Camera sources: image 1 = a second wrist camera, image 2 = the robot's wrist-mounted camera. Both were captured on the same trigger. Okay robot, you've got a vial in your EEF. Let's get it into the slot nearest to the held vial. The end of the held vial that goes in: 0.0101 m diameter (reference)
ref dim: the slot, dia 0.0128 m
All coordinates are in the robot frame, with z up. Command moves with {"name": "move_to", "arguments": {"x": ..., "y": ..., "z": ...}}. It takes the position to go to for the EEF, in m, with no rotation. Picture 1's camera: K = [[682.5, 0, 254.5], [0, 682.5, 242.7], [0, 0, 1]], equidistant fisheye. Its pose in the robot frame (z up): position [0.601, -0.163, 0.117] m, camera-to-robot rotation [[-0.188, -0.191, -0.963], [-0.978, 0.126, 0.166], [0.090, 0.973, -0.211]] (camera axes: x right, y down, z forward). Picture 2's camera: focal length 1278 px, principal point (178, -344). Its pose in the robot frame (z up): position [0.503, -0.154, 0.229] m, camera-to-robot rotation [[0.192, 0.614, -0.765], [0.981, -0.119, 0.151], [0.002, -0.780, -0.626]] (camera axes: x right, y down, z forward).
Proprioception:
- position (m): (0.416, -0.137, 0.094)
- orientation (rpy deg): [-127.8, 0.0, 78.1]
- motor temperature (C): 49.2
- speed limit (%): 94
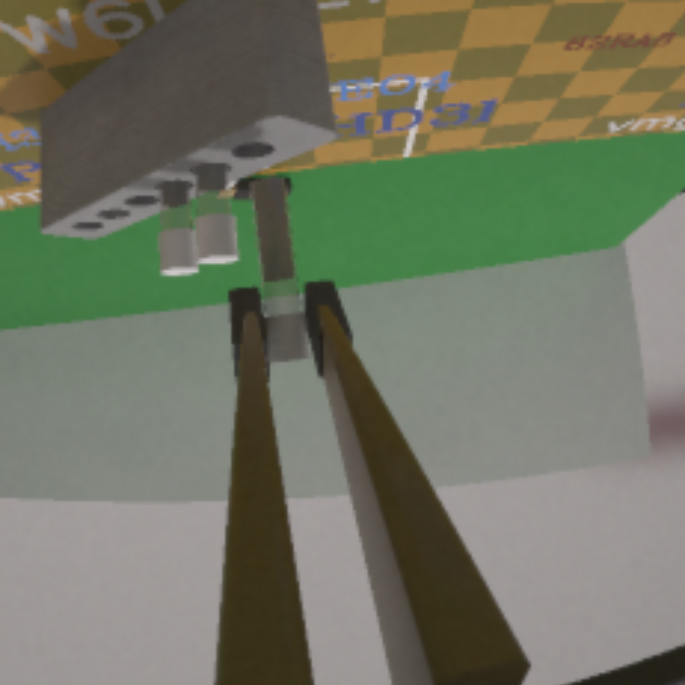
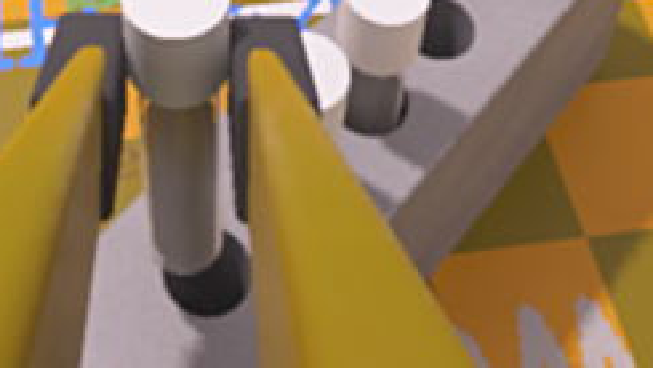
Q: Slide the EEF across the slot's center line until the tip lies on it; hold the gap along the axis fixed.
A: {"name": "move_to", "arguments": {"x": 0.416, "y": -0.134, "z": 0.094}}

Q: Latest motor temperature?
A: 49.2 C

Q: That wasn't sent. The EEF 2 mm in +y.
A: {"name": "move_to", "arguments": {"x": 0.416, "y": -0.135, "z": 0.094}}
